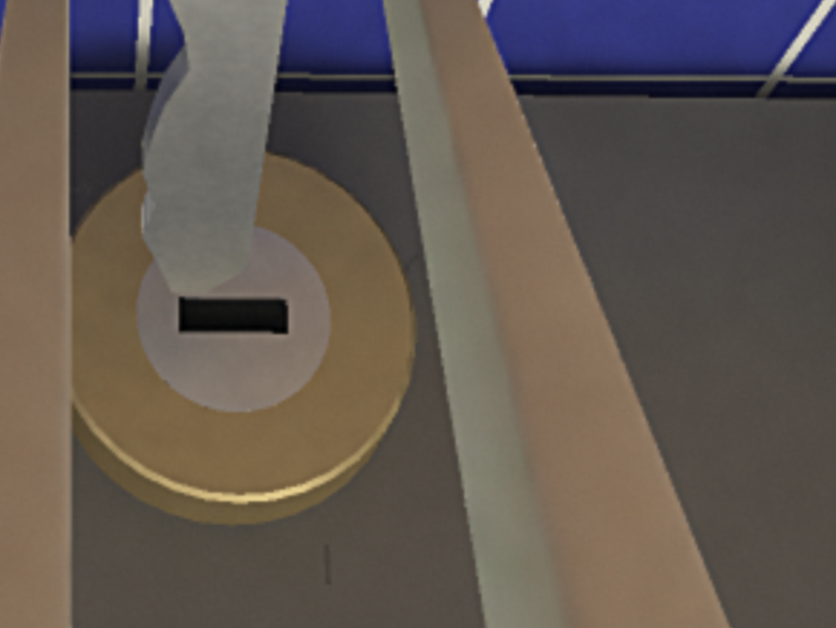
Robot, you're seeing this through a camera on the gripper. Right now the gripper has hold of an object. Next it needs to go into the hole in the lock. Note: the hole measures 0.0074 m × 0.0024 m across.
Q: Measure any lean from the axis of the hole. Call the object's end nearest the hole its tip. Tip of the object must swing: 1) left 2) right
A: 1
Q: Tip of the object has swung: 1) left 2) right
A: 2
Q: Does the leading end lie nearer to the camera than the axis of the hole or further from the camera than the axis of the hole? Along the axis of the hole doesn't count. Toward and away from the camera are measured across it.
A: nearer
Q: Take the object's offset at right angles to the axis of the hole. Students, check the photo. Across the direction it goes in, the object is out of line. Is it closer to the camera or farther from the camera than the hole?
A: Closer
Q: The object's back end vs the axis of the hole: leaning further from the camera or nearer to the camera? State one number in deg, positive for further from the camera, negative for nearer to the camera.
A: 14.2
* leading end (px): (187, 278)
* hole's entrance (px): (233, 315)
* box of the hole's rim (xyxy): [178, 297, 288, 333]
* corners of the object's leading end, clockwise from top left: (170, 263), (203, 263), (204, 293), (171, 292)
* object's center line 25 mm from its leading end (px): (213, 42)
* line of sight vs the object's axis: 31.9°
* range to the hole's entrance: 16.3 cm
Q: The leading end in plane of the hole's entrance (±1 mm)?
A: no
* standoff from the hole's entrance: 9 mm
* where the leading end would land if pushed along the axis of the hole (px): (179, 317)
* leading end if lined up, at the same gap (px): (244, 276)
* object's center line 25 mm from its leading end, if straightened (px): (214, 142)
